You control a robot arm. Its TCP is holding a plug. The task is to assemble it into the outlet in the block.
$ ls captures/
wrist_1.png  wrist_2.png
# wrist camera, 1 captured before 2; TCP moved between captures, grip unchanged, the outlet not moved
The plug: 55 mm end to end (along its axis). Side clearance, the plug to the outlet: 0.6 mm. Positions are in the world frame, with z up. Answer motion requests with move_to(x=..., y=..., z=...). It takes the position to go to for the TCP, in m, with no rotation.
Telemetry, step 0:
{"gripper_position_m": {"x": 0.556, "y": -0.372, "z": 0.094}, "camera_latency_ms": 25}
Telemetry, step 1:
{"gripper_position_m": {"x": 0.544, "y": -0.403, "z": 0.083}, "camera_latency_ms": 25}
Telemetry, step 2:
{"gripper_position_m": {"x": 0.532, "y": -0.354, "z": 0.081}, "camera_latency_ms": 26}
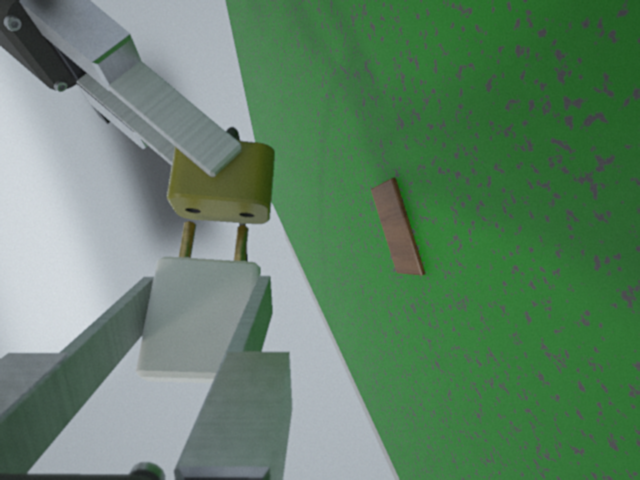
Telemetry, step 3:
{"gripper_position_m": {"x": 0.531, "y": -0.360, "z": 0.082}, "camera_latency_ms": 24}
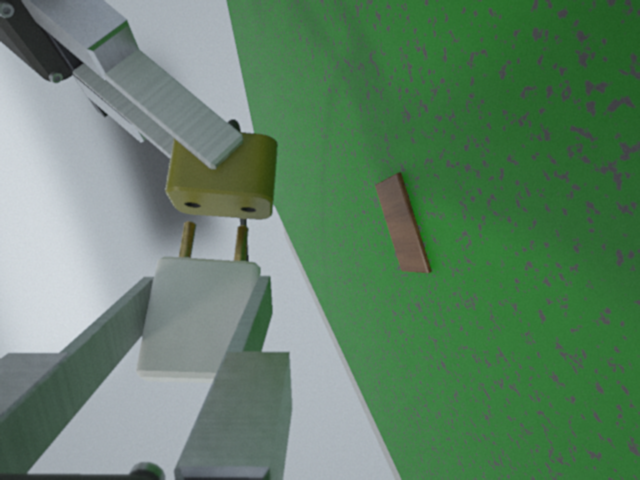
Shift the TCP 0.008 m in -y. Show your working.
Now at {"x": 0.531, "y": -0.360, "z": 0.082}
Move by {"x": 0.000, "y": -0.008, "z": 0.000}
x: 0.531 + 0.000 = 0.531
y: -0.360 - 0.008 = -0.368
z: 0.082 + 0.000 = 0.082
Answer: move_to(x=0.531, y=-0.368, z=0.082)

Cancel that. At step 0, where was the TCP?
{"x": 0.556, "y": -0.372, "z": 0.094}

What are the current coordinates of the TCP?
{"x": 0.531, "y": -0.360, "z": 0.082}
